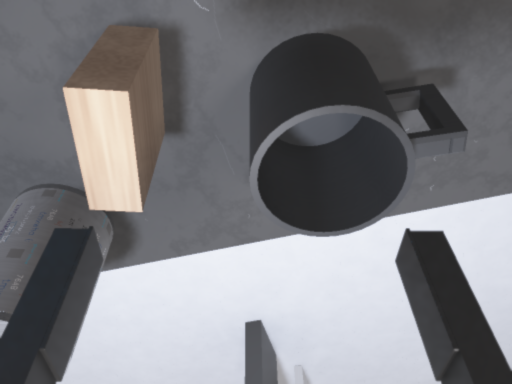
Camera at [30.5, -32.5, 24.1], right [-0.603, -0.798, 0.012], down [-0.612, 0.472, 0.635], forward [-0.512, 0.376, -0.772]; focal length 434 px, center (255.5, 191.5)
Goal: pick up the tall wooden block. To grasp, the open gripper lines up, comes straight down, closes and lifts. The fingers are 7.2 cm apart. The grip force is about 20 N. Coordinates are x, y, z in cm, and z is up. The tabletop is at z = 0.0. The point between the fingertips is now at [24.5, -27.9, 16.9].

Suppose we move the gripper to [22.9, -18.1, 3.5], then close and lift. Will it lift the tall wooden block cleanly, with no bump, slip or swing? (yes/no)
yes

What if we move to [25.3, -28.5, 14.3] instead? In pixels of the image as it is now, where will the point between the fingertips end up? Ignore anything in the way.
[246, 148]

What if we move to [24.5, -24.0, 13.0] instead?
[160, 209]

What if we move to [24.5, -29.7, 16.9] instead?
[313, 209]

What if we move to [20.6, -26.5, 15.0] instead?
[286, 287]
